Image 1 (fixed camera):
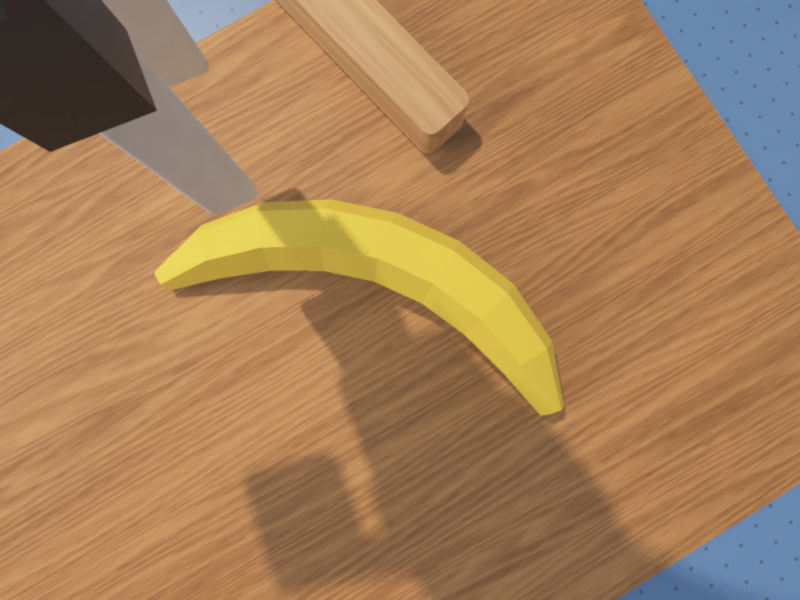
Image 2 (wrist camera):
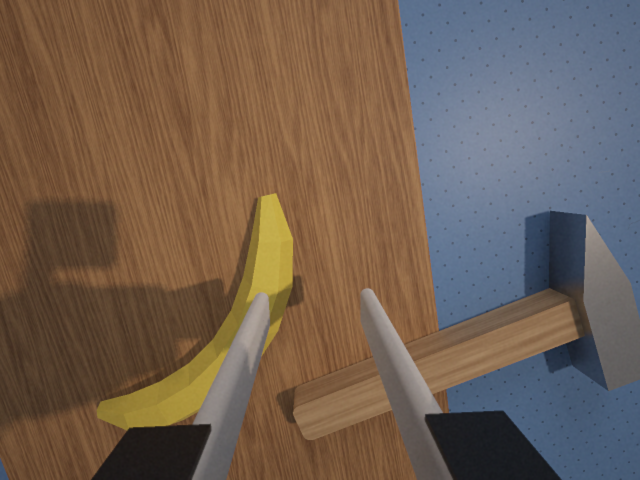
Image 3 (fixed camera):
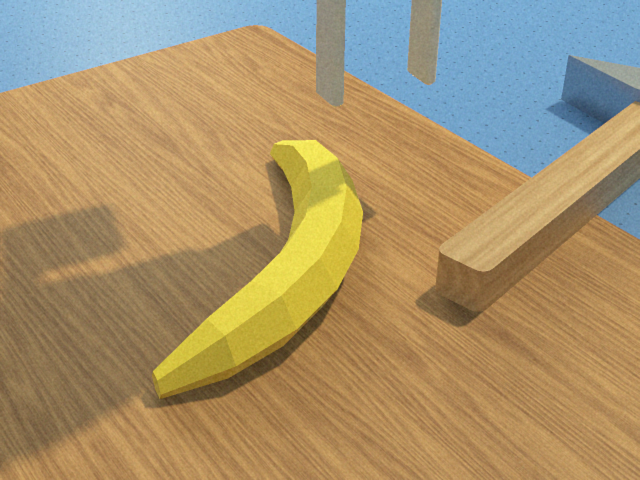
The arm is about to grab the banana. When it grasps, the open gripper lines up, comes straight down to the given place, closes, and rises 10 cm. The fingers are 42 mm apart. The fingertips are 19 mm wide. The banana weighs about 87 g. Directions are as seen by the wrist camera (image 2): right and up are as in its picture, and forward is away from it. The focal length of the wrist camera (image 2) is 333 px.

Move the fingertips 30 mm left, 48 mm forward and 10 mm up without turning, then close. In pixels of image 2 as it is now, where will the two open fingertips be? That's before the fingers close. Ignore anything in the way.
(232, 278) and (301, 275)

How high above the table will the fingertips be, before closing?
7 mm

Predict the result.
It's held firmly, and lifts cleanly.
